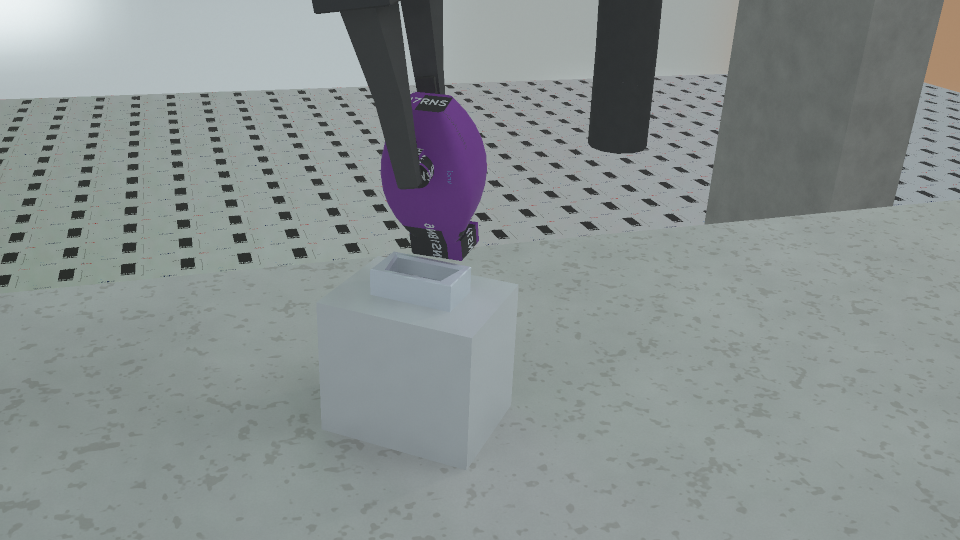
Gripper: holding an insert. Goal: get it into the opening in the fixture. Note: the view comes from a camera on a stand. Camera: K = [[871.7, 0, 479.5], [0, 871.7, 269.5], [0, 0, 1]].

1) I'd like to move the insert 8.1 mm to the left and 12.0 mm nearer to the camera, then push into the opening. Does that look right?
Not yet. Tilt the insert's top 6° to the right and 15° further from the camera, pivoting on its tip. Roll it 4° clockwise, as seen from its top. Then make that move, and push it straight in.
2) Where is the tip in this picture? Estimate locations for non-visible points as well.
[442, 248]
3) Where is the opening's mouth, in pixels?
[421, 267]
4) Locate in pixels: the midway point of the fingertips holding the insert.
[425, 168]
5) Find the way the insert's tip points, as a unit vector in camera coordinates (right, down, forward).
[0.06, 0.77, 0.63]
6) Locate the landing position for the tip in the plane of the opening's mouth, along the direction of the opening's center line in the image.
[442, 255]
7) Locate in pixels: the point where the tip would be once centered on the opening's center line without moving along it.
[421, 260]
